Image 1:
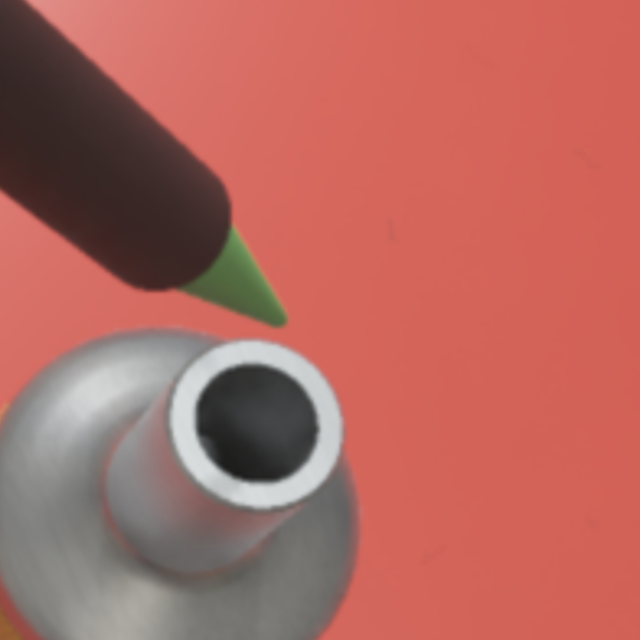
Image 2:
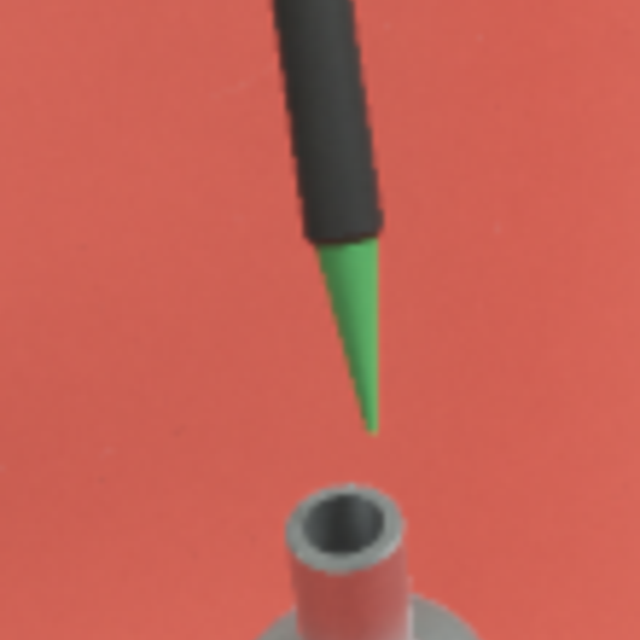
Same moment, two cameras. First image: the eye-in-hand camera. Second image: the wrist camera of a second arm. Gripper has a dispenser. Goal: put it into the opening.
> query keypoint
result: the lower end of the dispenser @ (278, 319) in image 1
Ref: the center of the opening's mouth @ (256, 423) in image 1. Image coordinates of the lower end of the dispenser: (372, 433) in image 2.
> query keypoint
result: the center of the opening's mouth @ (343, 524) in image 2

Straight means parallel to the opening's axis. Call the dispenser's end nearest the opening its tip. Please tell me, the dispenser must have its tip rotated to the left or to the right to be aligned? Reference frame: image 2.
To the left.

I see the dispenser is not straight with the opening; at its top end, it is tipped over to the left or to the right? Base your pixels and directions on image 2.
It is tipped to the left.

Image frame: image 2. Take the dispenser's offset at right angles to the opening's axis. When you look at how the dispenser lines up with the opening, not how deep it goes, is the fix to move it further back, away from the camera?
No

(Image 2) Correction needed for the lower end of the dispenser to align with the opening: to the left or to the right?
left

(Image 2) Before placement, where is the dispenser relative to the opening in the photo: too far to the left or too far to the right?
It's too far to the right.

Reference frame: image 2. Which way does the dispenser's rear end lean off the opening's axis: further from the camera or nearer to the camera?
further
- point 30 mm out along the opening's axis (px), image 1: (391, 288)
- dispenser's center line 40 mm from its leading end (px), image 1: (28, 111)
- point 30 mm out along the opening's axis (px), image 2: (318, 304)
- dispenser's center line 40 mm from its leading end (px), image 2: (318, 44)
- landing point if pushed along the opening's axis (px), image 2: (380, 510)
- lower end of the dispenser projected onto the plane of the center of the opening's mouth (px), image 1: (236, 366)

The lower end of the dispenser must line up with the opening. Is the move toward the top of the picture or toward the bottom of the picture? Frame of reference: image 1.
down

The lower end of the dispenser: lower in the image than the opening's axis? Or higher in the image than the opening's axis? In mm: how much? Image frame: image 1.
higher, 4.1 mm

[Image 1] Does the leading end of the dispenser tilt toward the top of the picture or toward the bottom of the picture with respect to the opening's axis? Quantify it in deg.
down, 1°
